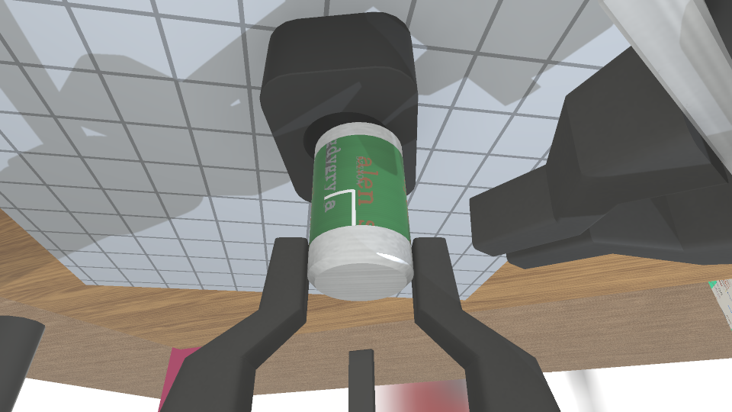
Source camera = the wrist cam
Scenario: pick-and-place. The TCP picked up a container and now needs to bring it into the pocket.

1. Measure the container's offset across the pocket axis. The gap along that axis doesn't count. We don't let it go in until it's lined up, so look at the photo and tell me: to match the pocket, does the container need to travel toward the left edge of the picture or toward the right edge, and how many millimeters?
Toward the left edge, 3.7 mm

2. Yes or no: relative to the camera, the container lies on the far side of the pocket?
No

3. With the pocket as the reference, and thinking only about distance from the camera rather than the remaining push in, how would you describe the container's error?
Closer to the camera than the target

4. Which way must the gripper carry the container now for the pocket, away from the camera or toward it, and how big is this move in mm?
Away from the camera, 1.0 mm.

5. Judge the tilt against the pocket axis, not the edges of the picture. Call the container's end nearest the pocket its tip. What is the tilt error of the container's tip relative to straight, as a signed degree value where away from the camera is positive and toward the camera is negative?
+2.4°
